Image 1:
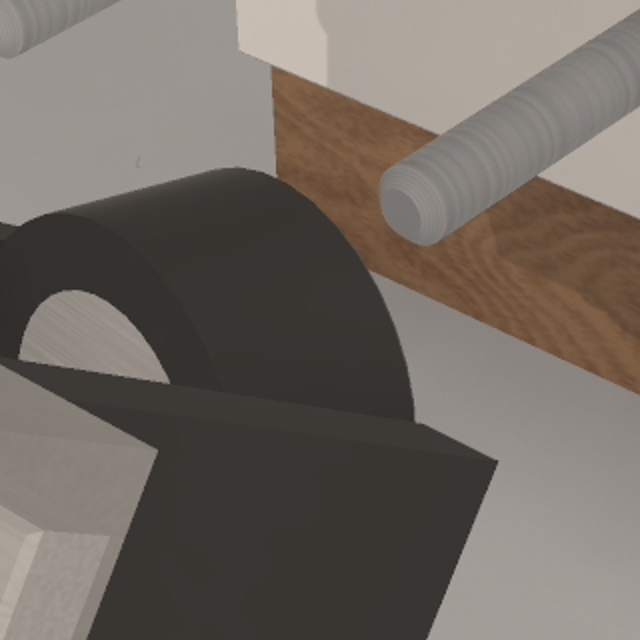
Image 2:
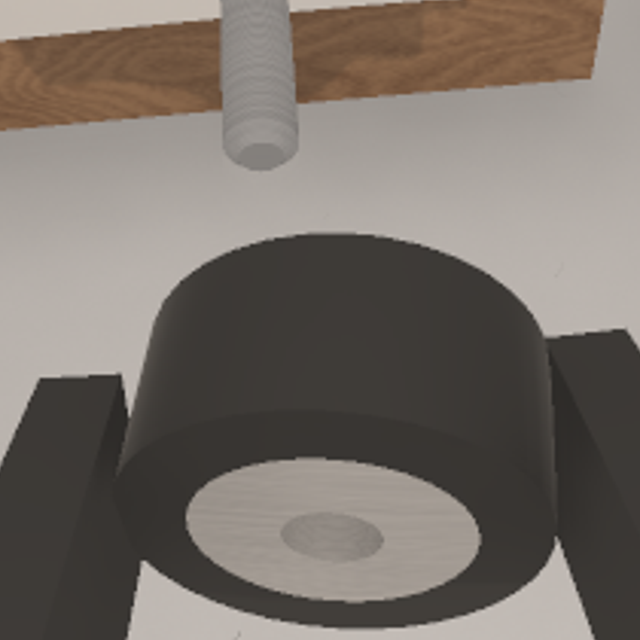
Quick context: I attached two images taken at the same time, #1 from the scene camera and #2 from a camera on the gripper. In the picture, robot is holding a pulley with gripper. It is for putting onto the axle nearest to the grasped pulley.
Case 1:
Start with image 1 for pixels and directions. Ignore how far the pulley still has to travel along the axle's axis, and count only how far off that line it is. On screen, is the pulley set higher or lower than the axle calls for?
lower

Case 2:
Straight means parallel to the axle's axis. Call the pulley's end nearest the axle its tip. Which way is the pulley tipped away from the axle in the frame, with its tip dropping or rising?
dropping

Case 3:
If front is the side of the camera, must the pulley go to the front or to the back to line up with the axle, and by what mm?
To the back, 3.8 mm.

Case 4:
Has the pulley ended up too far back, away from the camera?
No

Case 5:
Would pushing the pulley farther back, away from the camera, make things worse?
No
